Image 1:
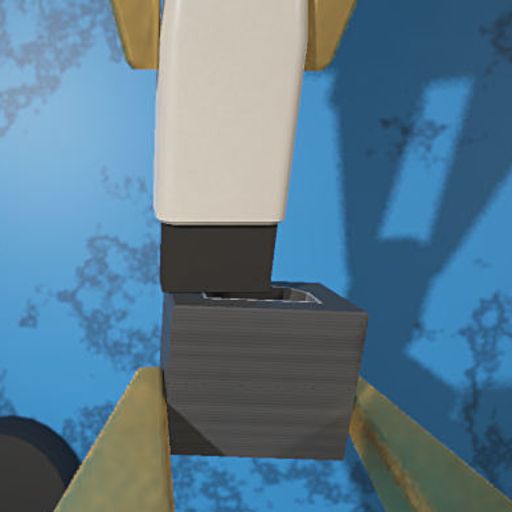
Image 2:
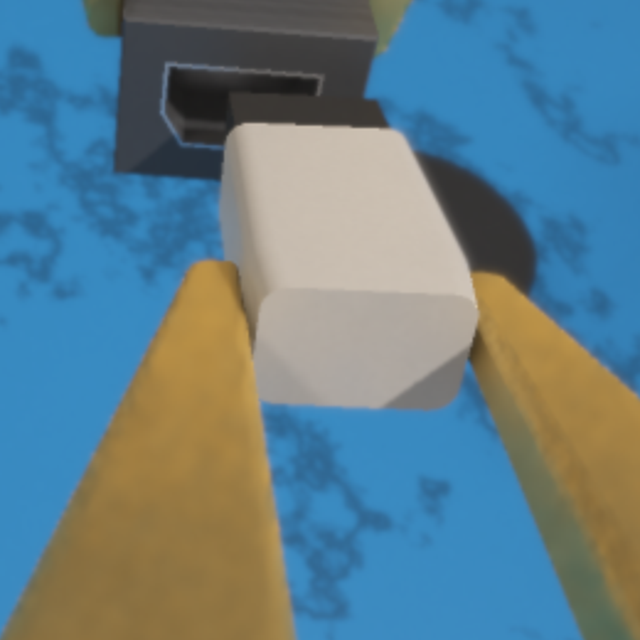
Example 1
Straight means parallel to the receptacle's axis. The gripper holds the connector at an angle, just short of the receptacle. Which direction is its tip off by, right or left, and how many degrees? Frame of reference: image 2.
Left, 3 degrees
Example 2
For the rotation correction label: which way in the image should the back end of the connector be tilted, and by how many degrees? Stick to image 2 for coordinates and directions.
Left, 3°
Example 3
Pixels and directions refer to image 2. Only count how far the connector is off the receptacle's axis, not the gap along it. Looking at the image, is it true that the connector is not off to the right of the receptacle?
No
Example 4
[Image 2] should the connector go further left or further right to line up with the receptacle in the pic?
further left
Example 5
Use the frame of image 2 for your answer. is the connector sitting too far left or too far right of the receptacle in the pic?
too far right
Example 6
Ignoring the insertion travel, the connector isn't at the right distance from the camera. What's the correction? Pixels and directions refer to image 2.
Bring it closer to the camera.
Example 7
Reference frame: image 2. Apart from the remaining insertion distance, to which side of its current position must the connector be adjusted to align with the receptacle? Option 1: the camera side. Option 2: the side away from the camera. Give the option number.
1
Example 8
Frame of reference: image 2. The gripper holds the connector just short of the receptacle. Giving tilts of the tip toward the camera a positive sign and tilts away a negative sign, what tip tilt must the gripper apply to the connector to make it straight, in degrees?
+7°
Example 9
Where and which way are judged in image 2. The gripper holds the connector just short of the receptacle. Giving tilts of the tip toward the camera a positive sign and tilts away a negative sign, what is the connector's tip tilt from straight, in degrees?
-7°
